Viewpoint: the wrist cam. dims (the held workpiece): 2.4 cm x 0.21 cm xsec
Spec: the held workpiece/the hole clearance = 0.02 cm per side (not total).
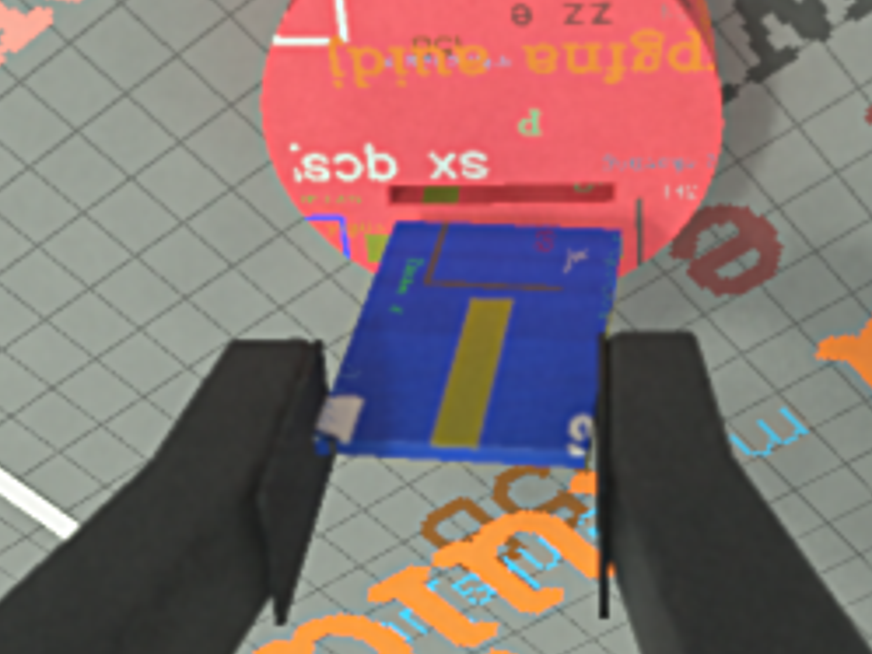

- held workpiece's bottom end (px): [508, 231]
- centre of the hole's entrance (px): [501, 195]
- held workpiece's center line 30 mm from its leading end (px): [453, 437]
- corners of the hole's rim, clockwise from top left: [387, 187], [614, 184], [615, 203], [389, 206]
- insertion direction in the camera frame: [0.00, -0.54, 0.84]
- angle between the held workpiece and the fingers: 12°
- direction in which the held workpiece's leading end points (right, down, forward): [0.10, -0.54, 0.84]
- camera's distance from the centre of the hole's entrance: 15.4 cm
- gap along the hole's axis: 5 mm
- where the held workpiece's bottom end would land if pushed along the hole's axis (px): [511, 203]

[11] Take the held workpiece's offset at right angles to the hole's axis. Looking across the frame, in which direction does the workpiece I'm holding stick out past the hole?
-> To the right.

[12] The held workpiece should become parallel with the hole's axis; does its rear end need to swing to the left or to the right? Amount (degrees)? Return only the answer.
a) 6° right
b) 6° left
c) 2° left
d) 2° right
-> a

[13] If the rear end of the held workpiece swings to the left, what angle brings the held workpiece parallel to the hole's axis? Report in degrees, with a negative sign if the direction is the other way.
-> -6

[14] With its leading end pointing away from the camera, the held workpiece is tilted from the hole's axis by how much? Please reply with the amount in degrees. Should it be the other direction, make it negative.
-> -1

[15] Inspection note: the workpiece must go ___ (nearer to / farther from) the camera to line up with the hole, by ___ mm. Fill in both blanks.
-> Nearer to, 1 mm
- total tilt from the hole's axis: 6°
